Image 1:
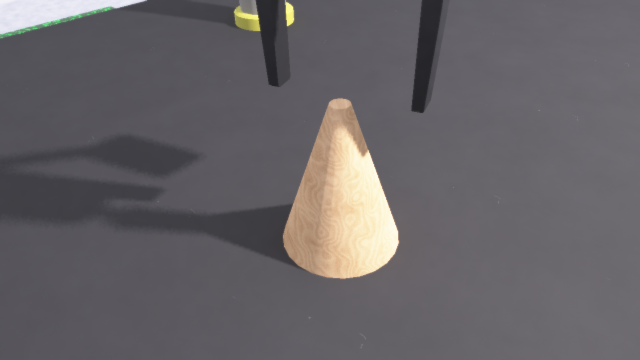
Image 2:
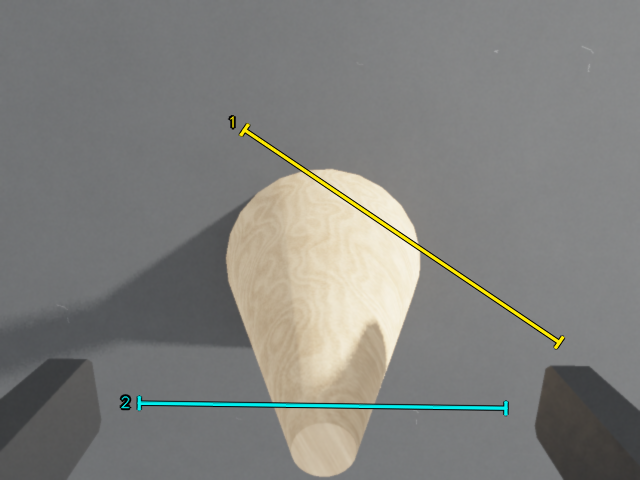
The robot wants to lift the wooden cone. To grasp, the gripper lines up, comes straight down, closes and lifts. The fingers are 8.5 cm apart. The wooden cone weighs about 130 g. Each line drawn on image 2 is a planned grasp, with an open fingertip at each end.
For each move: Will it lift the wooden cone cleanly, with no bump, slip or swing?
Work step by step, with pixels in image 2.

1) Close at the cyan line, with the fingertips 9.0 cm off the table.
Open fingertips: (139, 403) and (505, 408)
Way in: clear.
The fingers overlap it by 1.4 cm from their tips.
Width at the pads: 2.2 cm
Once gripped, the pads press on it about 20° from head-on.
Weight: about 130 g
Center of mass: (323, 296), 0.0 cm horizontally from the middle of where it's gripped
The pads can hold that.
Answer: Yes.
